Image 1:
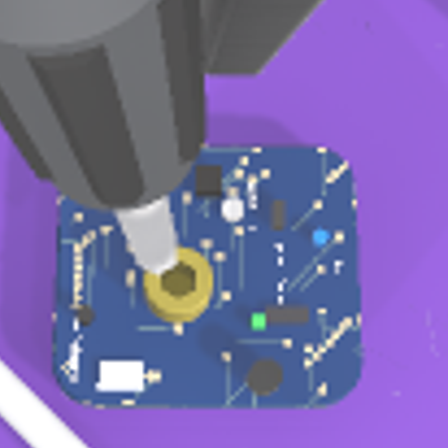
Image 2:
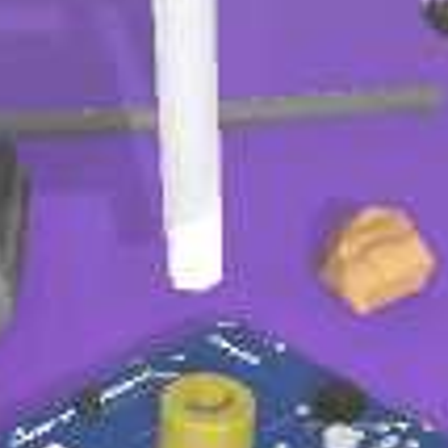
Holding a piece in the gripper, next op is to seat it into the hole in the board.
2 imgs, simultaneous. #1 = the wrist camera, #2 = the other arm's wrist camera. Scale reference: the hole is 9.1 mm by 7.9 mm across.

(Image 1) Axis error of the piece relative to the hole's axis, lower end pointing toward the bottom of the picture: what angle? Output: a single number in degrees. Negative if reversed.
-3.8
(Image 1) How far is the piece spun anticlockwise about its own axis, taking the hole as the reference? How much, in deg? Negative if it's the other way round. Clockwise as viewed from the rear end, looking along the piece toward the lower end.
-0.4
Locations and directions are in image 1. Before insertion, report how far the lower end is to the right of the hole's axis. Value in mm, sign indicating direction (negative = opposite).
-4.8
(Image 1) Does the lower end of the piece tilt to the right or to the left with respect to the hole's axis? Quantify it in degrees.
Right, 3.8°
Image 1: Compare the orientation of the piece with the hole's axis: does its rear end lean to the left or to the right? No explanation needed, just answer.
Left
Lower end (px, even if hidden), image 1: (157, 254)
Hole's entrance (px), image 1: (178, 279)
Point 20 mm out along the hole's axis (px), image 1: (181, 256)
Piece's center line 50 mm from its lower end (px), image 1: (138, 194)
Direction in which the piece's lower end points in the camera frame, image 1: [0.14, 0.30, 0.94]
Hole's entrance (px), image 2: (208, 398)
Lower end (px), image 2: (195, 279)
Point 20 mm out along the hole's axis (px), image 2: (216, 292)
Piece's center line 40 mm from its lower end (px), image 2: (185, 42)
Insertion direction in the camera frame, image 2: [-0.05, 0.88, 0.47]
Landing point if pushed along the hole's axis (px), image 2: (188, 385)
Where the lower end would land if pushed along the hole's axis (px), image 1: (157, 278)
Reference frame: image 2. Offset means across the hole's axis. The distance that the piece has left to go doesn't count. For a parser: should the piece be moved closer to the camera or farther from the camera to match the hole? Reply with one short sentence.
It should be moved closer to the camera.
